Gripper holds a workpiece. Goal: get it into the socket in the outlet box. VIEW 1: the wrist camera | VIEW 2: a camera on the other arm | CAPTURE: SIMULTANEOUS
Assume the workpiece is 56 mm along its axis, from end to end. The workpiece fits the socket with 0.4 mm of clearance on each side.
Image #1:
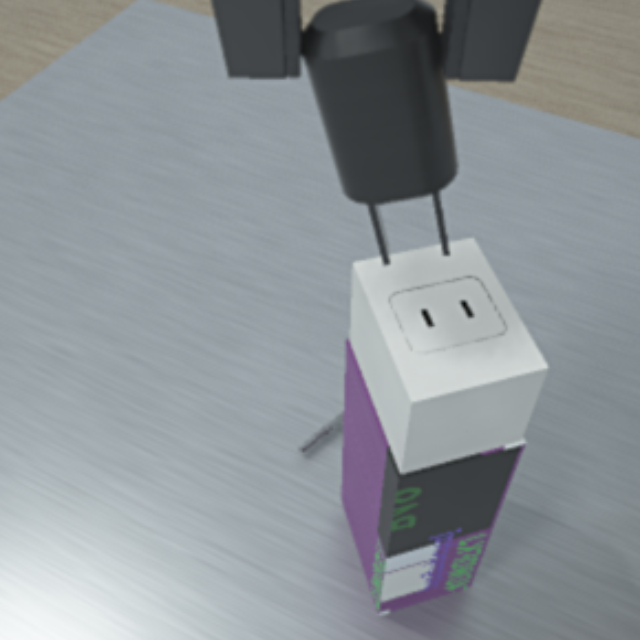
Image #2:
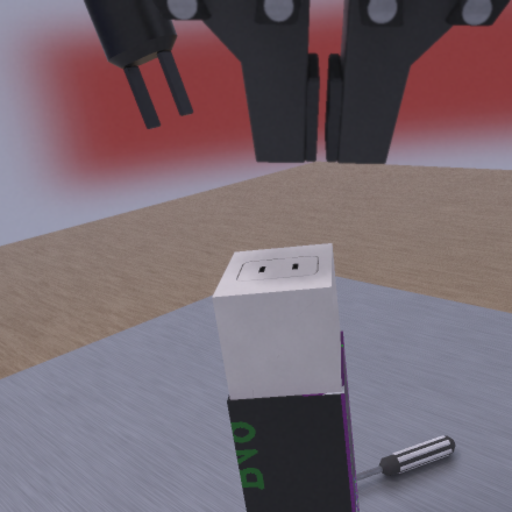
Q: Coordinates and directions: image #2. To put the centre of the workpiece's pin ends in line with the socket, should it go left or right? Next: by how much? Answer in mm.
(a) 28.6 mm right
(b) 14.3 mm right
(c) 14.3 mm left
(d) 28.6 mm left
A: a

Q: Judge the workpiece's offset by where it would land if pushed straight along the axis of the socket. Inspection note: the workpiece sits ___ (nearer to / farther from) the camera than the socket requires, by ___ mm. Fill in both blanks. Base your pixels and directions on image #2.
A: Nearer to, 19.8 mm

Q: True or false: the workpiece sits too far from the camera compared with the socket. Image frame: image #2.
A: False

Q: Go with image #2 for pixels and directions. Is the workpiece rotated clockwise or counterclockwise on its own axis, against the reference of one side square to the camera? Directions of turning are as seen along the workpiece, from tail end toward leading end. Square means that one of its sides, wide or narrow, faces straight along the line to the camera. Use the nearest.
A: Clockwise

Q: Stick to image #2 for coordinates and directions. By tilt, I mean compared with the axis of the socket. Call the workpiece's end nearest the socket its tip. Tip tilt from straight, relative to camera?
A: 7° toward the camera.

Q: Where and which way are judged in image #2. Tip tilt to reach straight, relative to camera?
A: 7° away from the camera.

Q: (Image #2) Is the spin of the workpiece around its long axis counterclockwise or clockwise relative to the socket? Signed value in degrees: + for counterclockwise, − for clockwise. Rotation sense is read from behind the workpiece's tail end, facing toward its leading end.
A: -16

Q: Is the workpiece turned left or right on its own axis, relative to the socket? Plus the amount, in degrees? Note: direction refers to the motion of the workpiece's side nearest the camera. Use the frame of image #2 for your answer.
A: Left, 16 degrees

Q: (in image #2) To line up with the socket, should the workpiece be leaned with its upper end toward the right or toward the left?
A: Its upper end should be leaned toward the right.

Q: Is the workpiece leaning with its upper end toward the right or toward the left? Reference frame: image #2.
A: Its upper end is leaning toward the left.
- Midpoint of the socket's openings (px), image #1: (447, 313)
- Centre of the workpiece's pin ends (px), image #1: (415, 251)
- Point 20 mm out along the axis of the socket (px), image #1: (455, 267)
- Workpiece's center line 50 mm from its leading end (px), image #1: (370, 44)
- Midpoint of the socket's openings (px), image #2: (278, 268)
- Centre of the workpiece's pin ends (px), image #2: (170, 121)
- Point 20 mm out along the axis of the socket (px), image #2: (271, 216)
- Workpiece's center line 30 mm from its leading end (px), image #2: (131, 20)
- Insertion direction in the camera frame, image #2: [0.11, 0.91, 0.40]
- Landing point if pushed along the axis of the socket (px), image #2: (202, 296)
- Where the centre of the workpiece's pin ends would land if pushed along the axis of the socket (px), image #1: (397, 400)

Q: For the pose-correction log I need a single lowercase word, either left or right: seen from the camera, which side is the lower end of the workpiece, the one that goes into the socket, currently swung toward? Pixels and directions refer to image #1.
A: right

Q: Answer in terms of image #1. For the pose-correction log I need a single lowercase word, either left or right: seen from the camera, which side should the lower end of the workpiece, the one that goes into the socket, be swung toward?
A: left

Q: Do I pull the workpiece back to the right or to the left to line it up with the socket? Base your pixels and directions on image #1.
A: right
